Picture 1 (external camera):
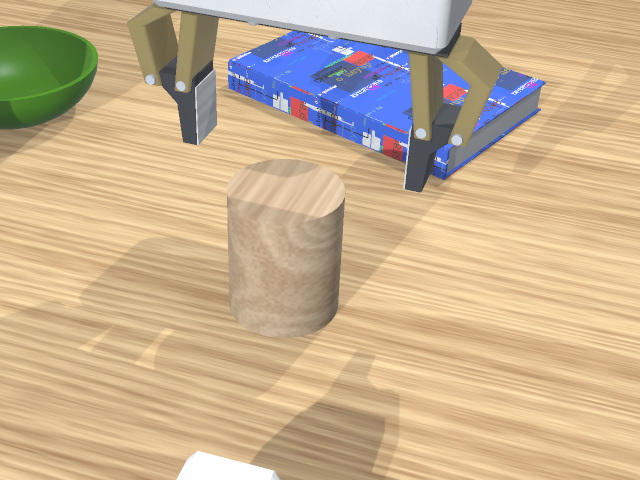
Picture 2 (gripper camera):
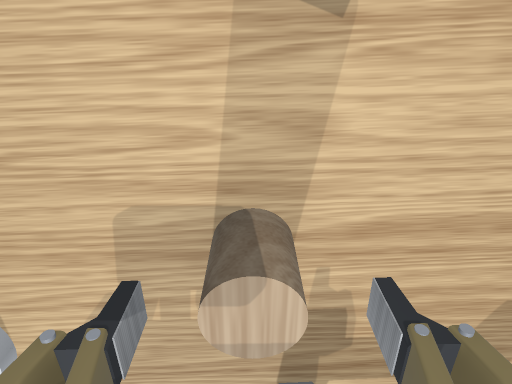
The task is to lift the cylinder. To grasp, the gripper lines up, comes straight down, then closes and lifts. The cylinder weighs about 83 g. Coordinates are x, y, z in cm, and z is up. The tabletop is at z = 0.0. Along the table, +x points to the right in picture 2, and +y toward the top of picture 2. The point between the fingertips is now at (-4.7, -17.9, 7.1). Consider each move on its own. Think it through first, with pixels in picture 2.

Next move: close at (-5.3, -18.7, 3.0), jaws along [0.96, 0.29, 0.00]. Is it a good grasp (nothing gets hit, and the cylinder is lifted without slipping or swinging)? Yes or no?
Open fingertips: (164, 277) and (332, 234)
Their height above the table: 3.0 cm
Way in: clear.
The fingers overlap it by 3.4 cm from their tips.
Width at the pads: 5.1 cm
Once gripped, the pads press on it about 5° from head-on.
Weight: about 83 g
Center of mass: (252, 276), 1.3 cm horizontally from the middle of where it's gripped
The pads can hold that.
Answer: Yes

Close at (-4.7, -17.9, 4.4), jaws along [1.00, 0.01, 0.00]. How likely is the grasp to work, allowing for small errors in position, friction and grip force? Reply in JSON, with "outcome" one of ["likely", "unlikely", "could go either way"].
Open fingertips: (159, 261) and (352, 258)
Their height above the table: 4.4 cm
Way in: clear.
The fingers overlap it by 2.0 cm from their tips.
Width at the pads: 4.7 cm
Once gripped, the pads press on it about 25° from head-on.
Weight: about 83 g
Center of mass: (252, 276), 1.9 cm horizontally from the middle of where it's gripped
The pads can hold that.
Answer: {"outcome": "likely"}

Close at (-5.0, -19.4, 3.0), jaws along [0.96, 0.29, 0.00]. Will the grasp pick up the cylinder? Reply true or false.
Open fingertips: (170, 288) and (335, 246)
Their height above the table: 3.0 cm
Way in: clear.
The fingers overlap it by 3.4 cm from their tips.
Width at the pads: 5.1 cm
Once gripped, the pads press on it head-on.
Weight: about 83 g
Center of mass: (252, 276), 0.5 cm horizontally from the middle of where it's gripped
The pads can hold that.
Answer: true

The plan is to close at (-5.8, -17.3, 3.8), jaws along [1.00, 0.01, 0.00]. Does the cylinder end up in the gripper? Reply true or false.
Open fingertips: (141, 244) and (329, 241)
Their height above the table: 3.8 cm
Way in: clear.
The fingers overlap it by 2.7 cm from their tips.
They meet a corner or a slope.
That's too steep for friction to hold.
Answer: false

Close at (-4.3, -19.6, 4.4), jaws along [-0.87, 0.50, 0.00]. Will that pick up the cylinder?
Open fingertips: (179, 248) and (338, 319)
Their height above the table: 4.4 cm
Way in: clear.
The fingers overlap it by 2.1 cm from their tips.
Width at the pads: 5.2 cm
Once gripped, the pads press on it head-on.
Weight: about 83 g
Center of mass: (252, 276), 0.5 cm horizontally from the middle of where it's gripped
The pads can hold that.
Answer: Yes
